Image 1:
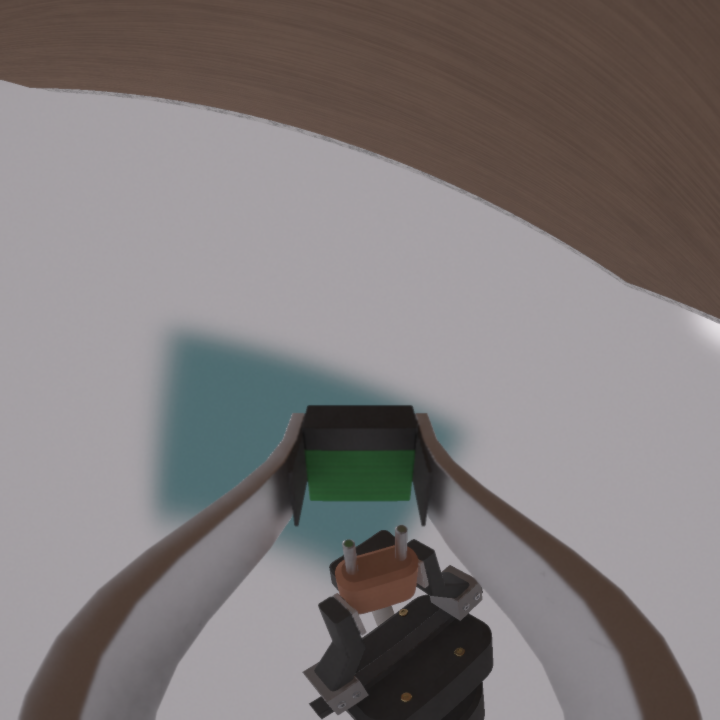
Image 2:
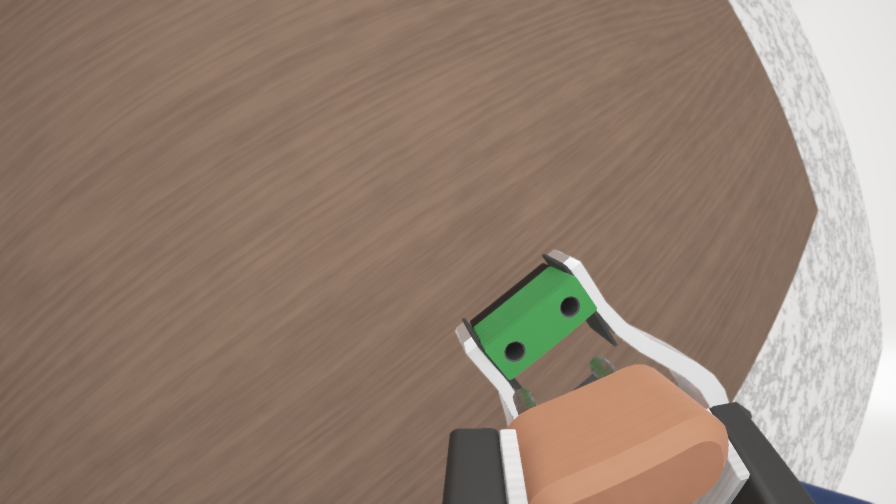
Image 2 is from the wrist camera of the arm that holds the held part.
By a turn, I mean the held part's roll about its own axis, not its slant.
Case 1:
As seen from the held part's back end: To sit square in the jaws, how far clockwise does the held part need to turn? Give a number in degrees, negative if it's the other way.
22
